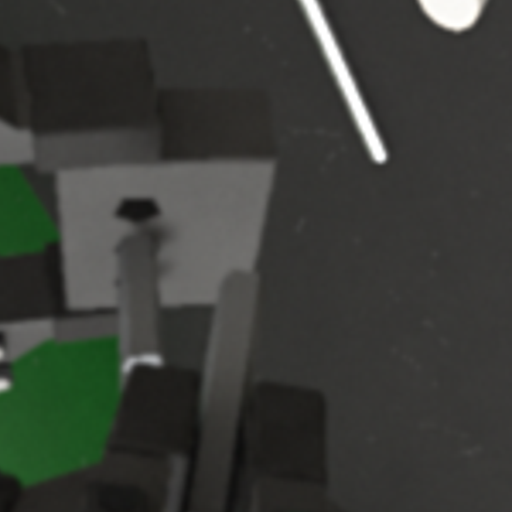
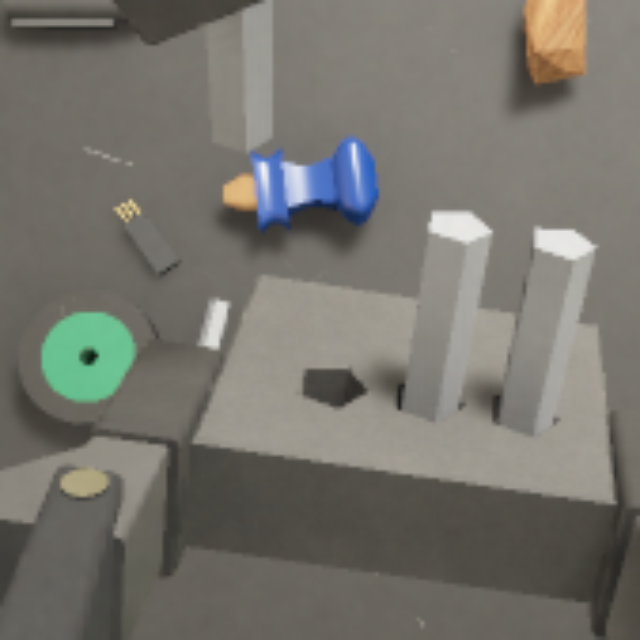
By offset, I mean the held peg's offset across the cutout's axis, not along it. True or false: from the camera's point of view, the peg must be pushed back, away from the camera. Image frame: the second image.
False
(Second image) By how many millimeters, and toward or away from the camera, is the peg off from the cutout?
17.1 mm away from the camera.
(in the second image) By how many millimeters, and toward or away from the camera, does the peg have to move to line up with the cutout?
17.1 mm toward the camera.
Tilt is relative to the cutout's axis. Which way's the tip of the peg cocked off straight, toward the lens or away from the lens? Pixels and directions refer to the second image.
Away
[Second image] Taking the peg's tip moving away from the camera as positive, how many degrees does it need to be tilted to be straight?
-13°
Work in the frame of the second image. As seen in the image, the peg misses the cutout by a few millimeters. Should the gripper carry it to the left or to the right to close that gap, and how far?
To the right, 13.8 mm
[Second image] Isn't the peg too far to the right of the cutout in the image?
No
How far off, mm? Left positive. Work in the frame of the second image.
13.8 mm
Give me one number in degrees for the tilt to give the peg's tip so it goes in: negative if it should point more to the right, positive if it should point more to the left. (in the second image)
+3°
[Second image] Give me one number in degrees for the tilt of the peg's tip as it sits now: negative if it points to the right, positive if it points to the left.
-3°
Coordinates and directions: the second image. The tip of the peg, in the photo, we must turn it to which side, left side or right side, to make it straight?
left
